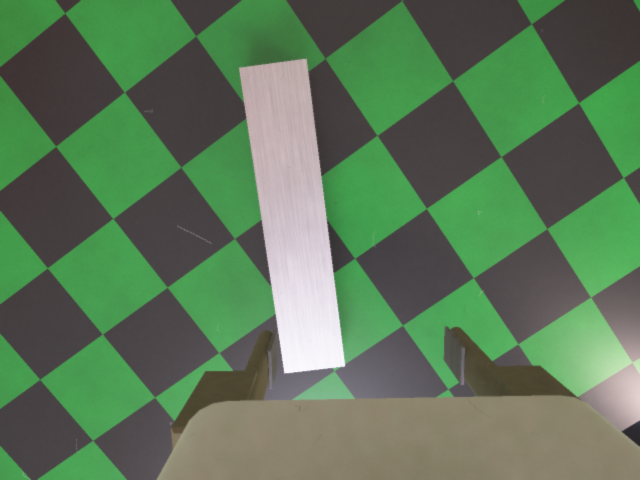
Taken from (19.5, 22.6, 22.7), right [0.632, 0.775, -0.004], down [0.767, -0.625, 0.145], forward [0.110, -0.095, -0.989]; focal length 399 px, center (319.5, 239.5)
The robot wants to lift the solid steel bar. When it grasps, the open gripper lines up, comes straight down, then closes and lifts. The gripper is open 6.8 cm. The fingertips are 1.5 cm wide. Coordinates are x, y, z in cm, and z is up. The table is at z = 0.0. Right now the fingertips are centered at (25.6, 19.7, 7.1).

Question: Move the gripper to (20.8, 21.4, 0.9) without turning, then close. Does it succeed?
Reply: Yes
